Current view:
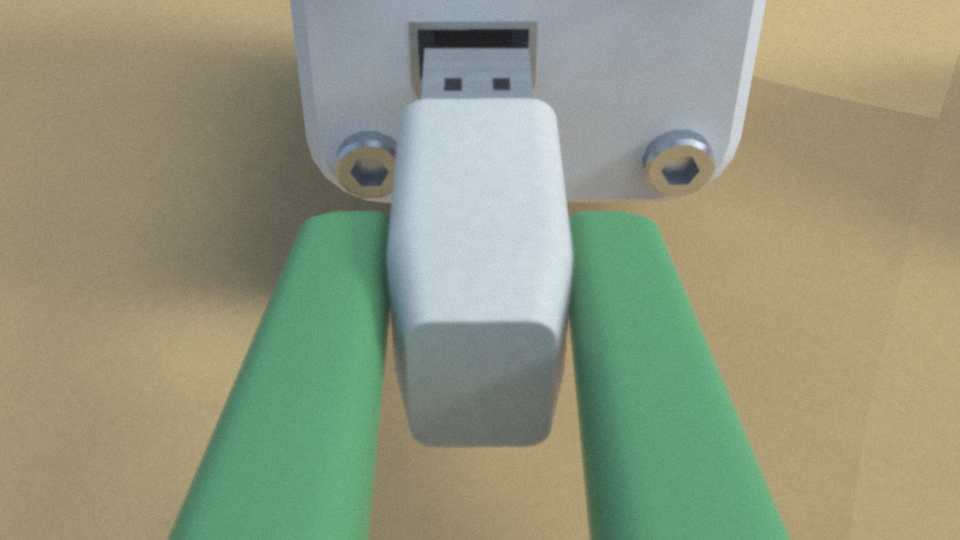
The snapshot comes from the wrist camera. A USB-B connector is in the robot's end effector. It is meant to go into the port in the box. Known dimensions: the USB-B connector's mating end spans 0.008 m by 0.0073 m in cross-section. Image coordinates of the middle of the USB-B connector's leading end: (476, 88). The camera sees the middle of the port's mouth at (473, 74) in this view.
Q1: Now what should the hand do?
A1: It's lined up and straight, so slide it straight in.
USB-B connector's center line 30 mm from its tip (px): (480, 353)
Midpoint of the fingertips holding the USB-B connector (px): (479, 235)
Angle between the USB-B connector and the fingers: 1°
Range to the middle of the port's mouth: 8.8 cm
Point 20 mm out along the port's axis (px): (474, 226)
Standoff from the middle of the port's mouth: 1.8 mm
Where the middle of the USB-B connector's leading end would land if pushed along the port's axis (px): (476, 77)
